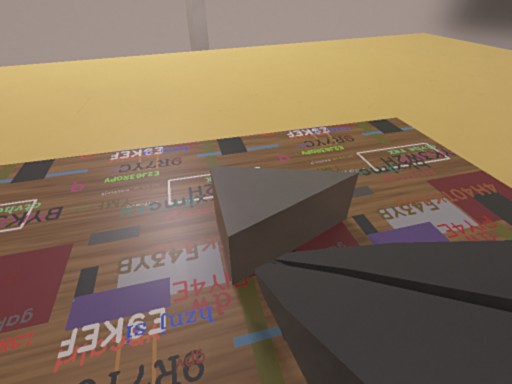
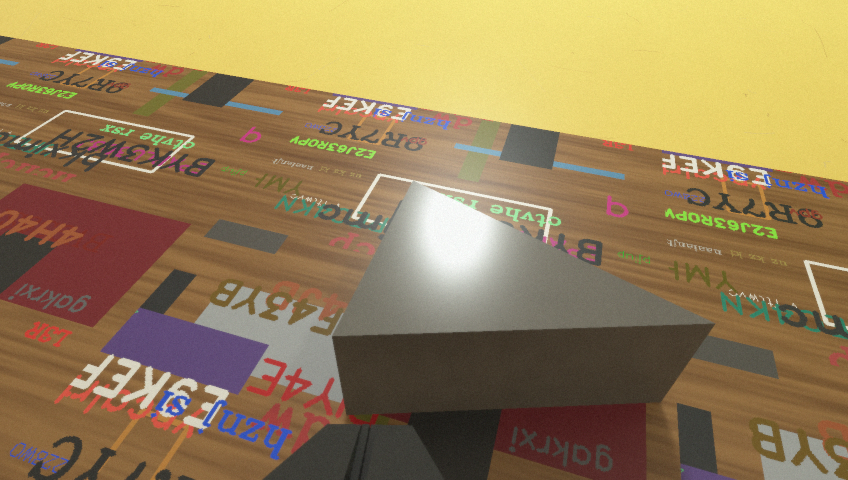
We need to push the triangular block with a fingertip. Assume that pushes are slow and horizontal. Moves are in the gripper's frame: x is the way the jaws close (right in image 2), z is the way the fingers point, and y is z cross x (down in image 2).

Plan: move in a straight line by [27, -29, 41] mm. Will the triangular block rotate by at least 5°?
Yes.
